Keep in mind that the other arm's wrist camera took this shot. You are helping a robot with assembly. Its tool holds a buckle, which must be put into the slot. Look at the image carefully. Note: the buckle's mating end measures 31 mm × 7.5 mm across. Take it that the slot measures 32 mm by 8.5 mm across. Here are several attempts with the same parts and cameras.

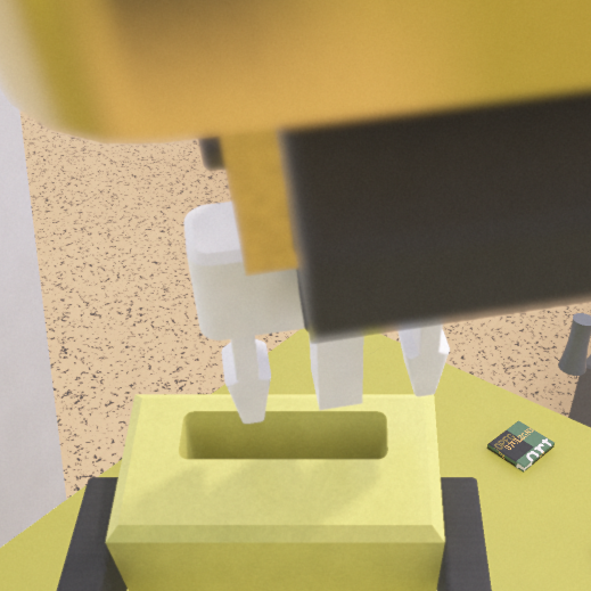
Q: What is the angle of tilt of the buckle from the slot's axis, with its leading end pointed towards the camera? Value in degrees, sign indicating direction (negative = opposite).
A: 4
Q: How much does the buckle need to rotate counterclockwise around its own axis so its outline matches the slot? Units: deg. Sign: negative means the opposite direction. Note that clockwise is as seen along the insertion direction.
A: -11
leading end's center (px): (336, 388)
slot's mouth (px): (284, 434)
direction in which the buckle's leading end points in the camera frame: [0.00, 0.72, 0.69]

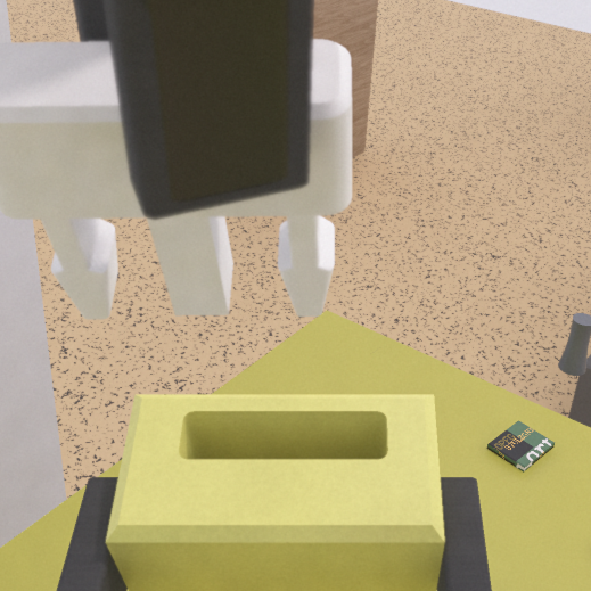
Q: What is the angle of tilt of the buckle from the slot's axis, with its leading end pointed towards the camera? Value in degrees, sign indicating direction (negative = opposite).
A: -5
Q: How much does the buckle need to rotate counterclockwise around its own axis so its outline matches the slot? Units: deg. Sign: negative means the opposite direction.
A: -1
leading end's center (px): (205, 291)
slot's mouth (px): (284, 434)
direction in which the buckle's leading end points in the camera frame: [0.00, 0.61, 0.79]

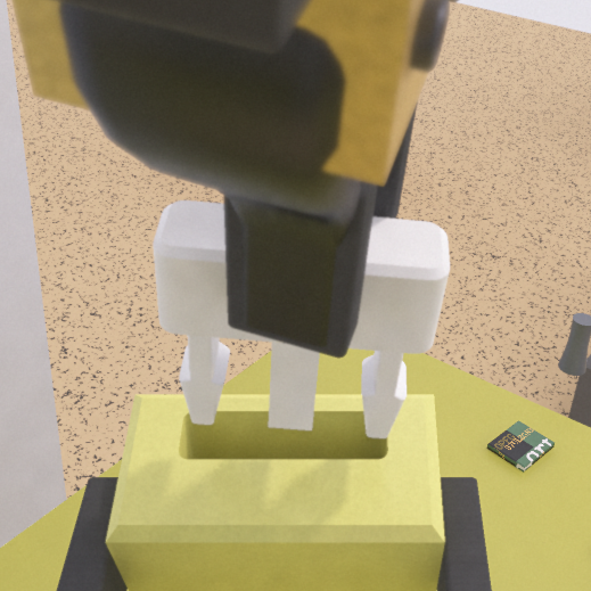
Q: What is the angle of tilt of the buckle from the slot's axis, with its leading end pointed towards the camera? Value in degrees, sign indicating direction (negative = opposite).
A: 5
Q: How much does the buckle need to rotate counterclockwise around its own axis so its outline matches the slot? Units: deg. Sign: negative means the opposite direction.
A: 2
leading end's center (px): (292, 410)
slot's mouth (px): (284, 434)
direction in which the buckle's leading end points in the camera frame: [-0.09, 0.74, 0.66]

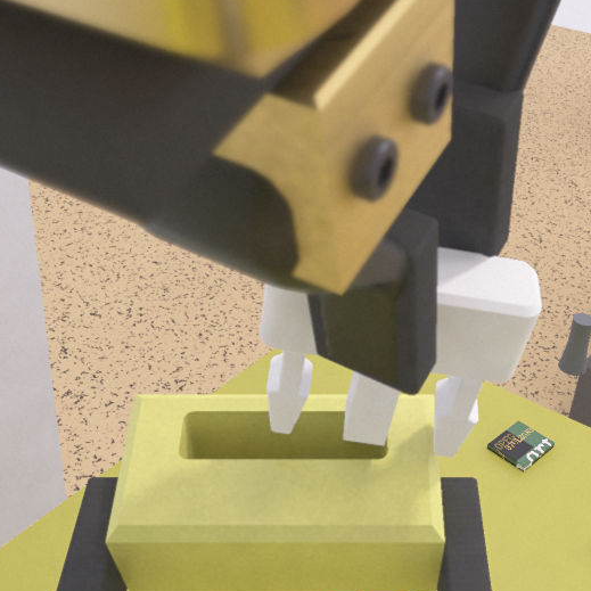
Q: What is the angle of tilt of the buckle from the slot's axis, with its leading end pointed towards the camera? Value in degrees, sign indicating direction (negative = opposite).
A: 5
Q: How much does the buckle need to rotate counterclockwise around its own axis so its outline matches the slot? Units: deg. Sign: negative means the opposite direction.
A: 4
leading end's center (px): (364, 424)
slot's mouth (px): (284, 434)
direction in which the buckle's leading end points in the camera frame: [-0.16, 0.73, 0.66]

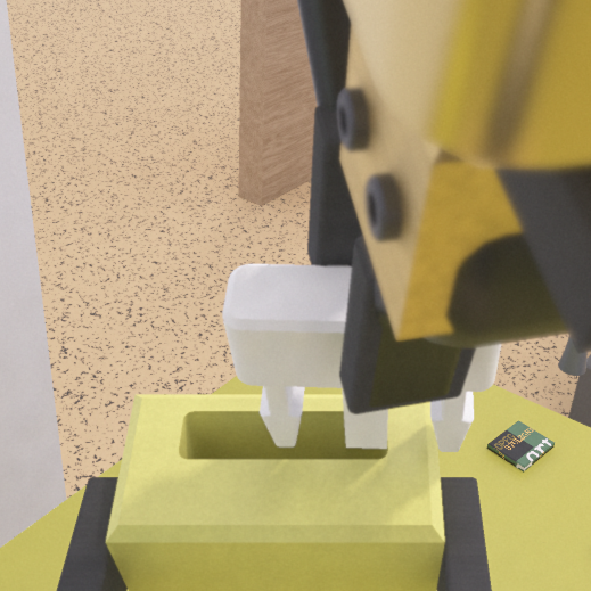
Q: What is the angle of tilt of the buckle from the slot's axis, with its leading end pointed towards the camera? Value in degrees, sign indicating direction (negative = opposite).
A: -2
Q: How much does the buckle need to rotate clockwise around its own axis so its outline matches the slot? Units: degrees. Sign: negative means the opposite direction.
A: -3
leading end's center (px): (367, 427)
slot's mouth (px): (284, 434)
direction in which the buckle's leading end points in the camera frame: [0.03, 0.64, 0.77]

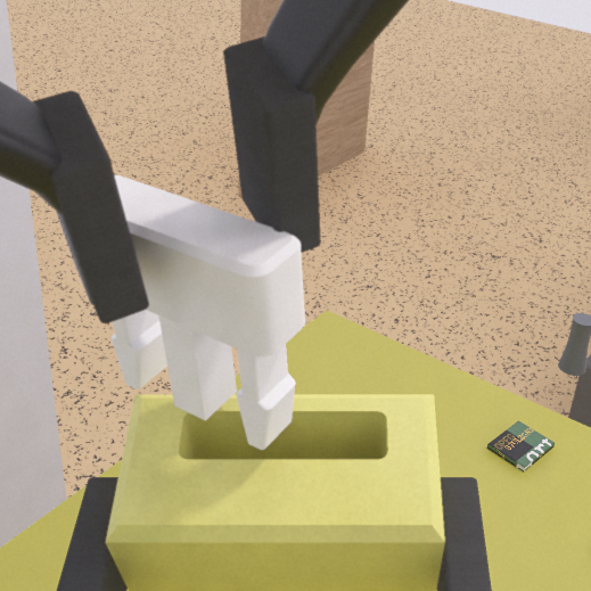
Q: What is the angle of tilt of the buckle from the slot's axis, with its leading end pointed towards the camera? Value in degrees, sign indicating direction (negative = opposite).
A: 13
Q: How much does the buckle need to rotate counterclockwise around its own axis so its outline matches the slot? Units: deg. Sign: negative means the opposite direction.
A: 32
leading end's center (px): (206, 400)
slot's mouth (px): (284, 434)
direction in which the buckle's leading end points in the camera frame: [0.02, 0.83, 0.56]

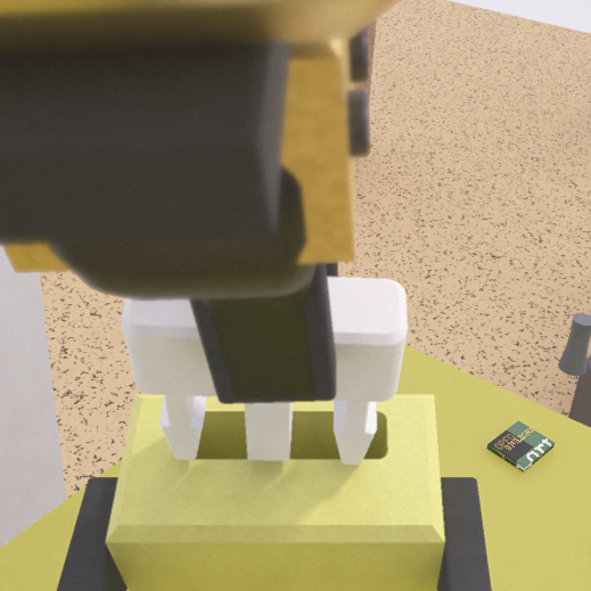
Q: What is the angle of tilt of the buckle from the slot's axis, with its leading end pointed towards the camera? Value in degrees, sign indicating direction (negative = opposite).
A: -1
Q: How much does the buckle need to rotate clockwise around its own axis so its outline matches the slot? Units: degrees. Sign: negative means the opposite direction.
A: 0
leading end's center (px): (270, 439)
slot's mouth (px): (284, 434)
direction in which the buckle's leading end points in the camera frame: [-0.06, 0.66, 0.75]

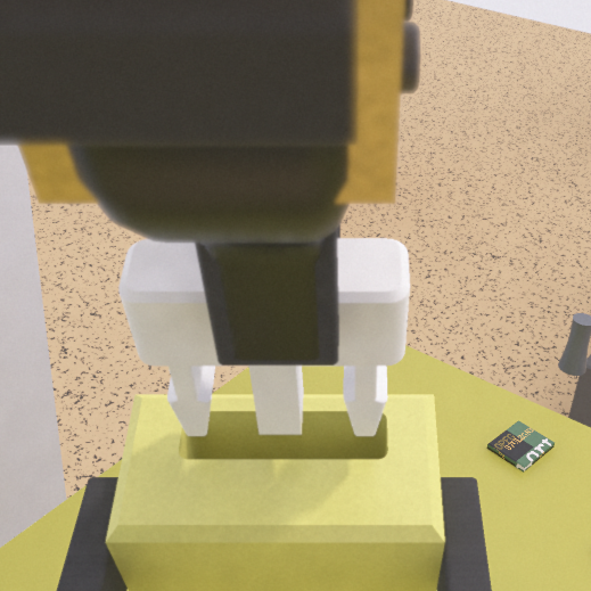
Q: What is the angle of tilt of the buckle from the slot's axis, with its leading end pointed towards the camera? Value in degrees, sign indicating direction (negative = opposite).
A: 0
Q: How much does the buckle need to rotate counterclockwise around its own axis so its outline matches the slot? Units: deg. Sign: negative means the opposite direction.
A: 0
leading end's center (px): (281, 414)
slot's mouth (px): (284, 434)
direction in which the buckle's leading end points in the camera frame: [0.00, 0.67, 0.74]
